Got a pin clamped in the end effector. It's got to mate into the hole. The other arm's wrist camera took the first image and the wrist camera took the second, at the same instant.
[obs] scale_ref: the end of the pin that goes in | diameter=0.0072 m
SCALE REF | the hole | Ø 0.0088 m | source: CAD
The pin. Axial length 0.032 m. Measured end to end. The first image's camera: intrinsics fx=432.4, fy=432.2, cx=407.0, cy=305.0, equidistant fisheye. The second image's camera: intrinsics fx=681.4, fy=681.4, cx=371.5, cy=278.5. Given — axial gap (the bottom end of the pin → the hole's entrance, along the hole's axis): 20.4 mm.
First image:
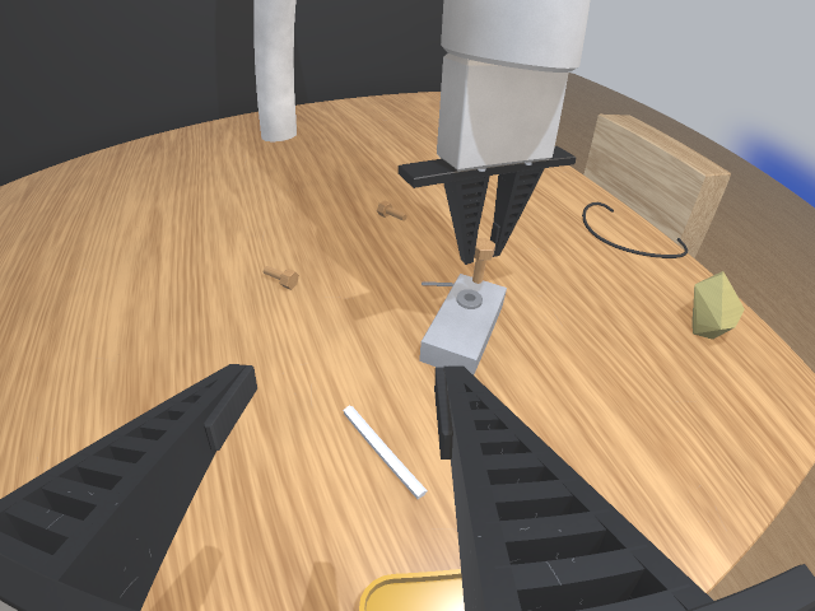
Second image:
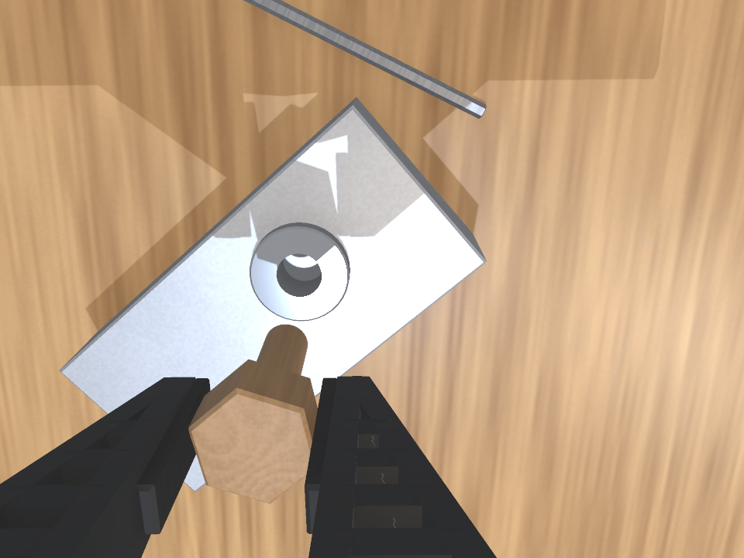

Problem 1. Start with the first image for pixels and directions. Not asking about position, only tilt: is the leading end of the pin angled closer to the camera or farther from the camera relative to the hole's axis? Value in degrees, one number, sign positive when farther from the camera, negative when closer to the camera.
0
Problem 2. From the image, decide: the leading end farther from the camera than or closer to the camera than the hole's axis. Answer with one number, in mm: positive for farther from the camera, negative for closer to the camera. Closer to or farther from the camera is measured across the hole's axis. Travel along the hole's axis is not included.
-4
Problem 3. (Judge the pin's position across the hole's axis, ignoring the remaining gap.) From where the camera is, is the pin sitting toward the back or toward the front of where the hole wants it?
front
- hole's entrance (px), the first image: (469, 297)
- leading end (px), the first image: (477, 280)
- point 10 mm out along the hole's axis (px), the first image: (471, 287)
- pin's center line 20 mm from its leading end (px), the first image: (481, 257)
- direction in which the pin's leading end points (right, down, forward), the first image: [-0.04, 0.74, 0.68]
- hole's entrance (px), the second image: (299, 275)
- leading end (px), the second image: (286, 344)
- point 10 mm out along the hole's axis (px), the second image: (292, 293)
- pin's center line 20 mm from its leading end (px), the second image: (267, 403)
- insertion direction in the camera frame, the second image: [0.01, -0.32, 0.95]
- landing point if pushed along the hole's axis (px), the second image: (299, 300)
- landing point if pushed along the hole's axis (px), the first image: (473, 301)
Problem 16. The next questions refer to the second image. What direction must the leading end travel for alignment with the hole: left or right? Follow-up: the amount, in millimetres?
2 mm left
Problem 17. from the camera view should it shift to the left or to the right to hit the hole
to the left
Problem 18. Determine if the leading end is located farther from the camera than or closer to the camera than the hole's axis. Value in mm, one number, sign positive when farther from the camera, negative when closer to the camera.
+5
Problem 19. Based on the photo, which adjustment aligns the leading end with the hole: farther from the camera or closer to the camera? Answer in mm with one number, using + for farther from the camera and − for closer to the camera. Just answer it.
-5
